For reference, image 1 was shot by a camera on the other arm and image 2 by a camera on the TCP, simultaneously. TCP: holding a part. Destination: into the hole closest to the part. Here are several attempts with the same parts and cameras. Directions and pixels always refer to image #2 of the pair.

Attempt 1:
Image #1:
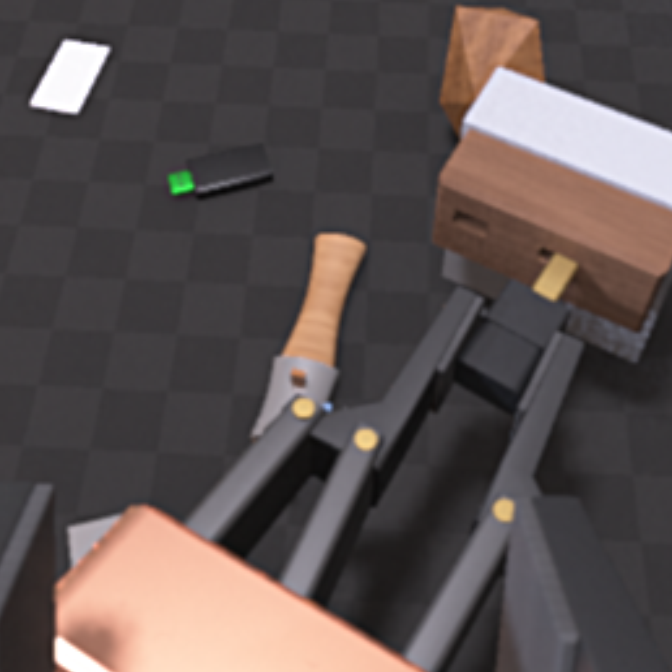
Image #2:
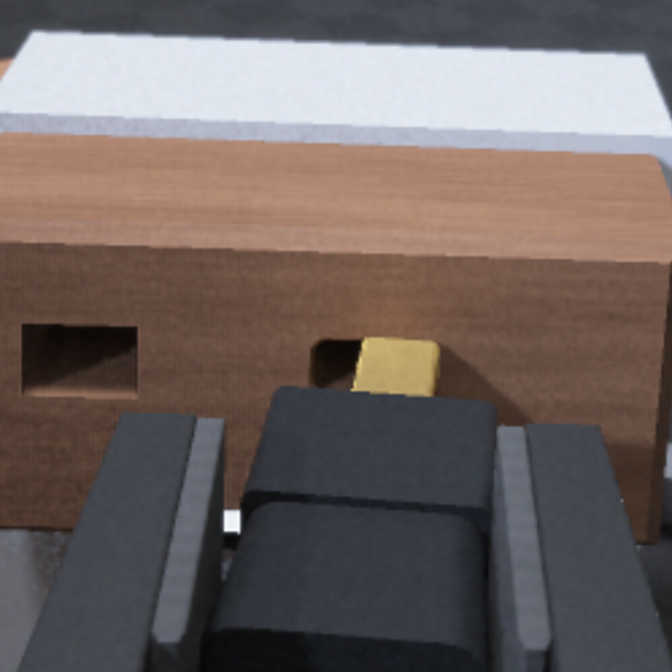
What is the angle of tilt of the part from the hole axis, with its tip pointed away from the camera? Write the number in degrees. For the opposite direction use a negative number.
-1

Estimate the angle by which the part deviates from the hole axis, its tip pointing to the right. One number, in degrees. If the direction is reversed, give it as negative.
5

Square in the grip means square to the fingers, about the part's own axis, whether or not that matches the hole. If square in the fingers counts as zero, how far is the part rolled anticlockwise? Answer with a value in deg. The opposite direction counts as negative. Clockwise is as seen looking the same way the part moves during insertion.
0

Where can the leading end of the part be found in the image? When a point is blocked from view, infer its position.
(400, 359)

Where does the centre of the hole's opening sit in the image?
(357, 369)

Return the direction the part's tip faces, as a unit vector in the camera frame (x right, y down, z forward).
[0.05, -0.27, 0.96]

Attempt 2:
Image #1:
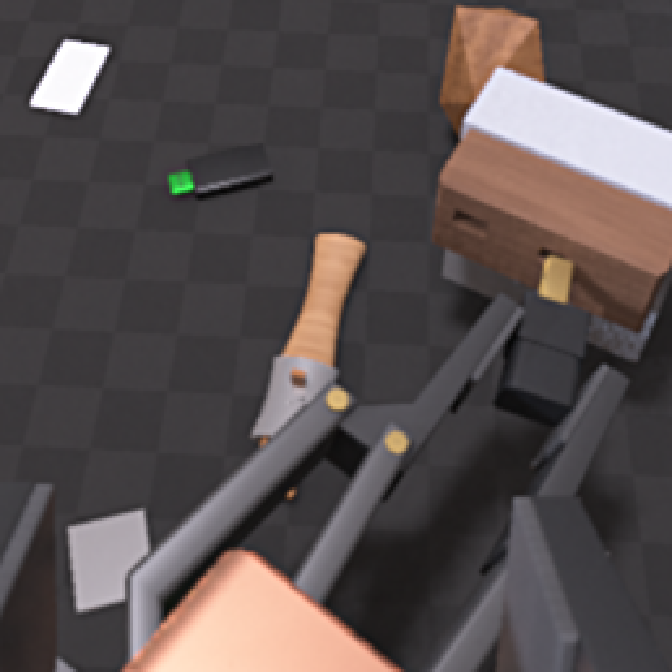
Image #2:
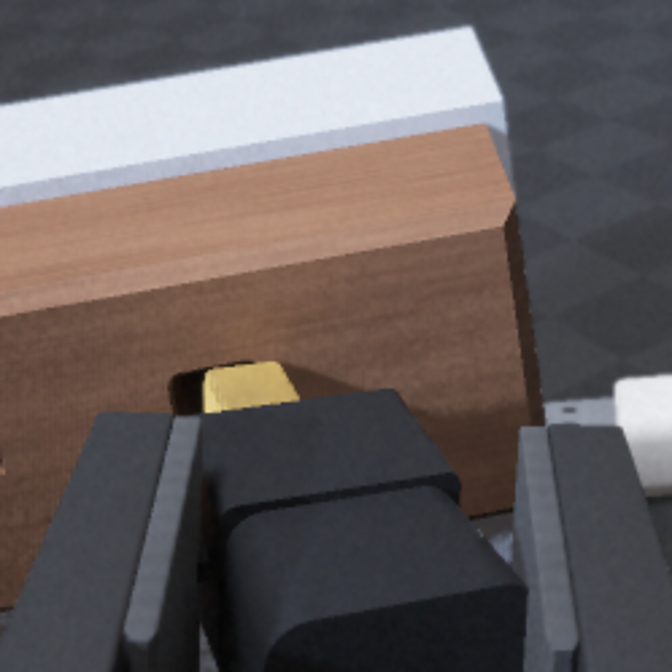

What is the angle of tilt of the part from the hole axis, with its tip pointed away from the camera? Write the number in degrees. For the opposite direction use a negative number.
3

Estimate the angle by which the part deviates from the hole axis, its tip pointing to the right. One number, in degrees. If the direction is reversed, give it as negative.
-13

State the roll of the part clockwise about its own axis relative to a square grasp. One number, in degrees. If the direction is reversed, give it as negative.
-1

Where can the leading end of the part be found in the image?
(241, 386)

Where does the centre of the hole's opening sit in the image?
(218, 396)

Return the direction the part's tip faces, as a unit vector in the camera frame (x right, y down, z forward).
[-0.36, -0.20, 0.91]

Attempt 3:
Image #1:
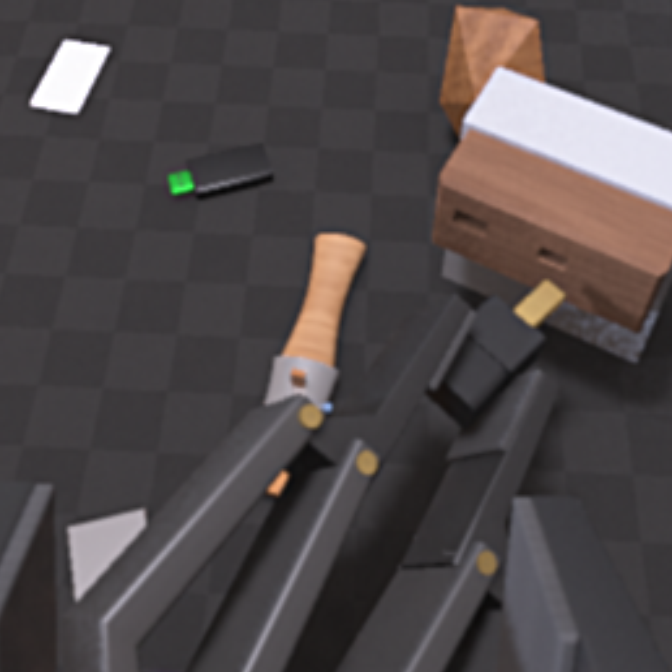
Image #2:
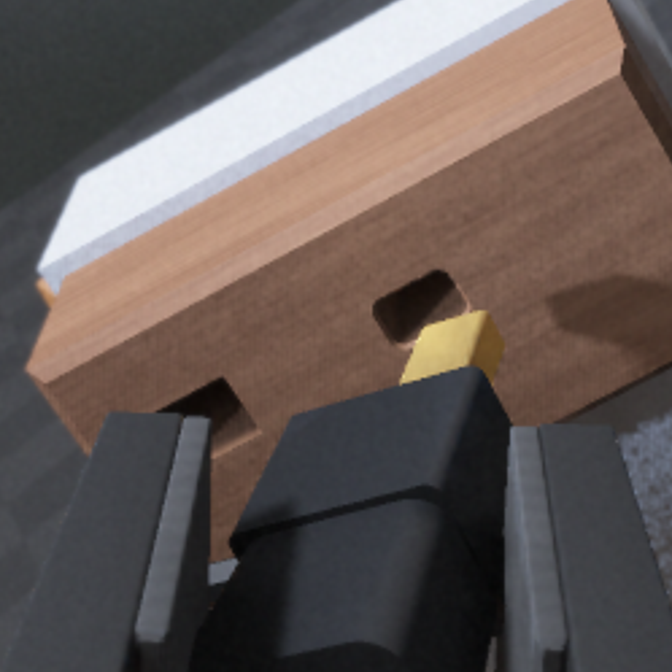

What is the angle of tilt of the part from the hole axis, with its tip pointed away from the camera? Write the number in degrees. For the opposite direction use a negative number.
-6

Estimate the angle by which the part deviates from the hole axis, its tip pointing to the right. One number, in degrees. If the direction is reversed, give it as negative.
15

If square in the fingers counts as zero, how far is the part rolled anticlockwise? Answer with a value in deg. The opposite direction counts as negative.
30

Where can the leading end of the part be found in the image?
(464, 336)

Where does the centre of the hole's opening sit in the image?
(421, 309)

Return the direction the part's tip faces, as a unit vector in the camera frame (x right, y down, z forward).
[0.22, -0.36, 0.90]
